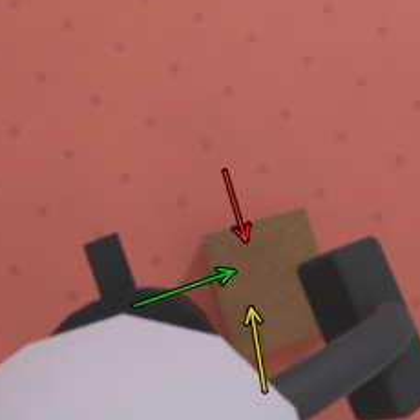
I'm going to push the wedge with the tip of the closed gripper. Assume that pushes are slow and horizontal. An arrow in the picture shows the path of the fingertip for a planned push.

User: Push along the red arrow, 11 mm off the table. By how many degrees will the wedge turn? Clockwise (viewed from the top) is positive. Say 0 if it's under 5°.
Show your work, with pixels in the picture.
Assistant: The push goes from (224, 170) to (245, 240).
In the picture, it goes mostly down.
The center of mass is at (257, 284).
The push's line passes through the center of mass.
Pushing down, through the center of mass, slides it with almost no turn.
Answer: 0
